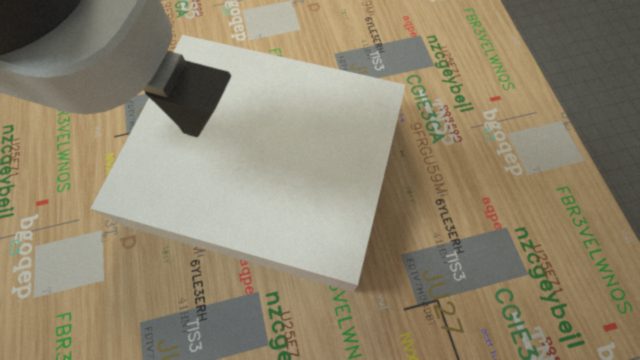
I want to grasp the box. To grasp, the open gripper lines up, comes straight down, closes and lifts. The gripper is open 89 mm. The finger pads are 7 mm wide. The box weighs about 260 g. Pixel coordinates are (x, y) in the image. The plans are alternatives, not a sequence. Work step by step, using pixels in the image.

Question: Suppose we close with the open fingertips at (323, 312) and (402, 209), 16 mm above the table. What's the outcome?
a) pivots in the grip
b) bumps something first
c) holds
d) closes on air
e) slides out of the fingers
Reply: Way in: clear.
The fingers overlap it by 23 mm from their tips.
They meet a corner or a slope.
That's too steep for friction to hold.
Answer: e

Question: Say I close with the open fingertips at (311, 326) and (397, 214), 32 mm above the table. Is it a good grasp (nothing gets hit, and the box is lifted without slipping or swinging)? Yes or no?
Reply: Way in: clear.
The fingers overlap it by 7 mm from their tips.
They meet a corner or a slope.
That's too steep for friction to hold.
Answer: No
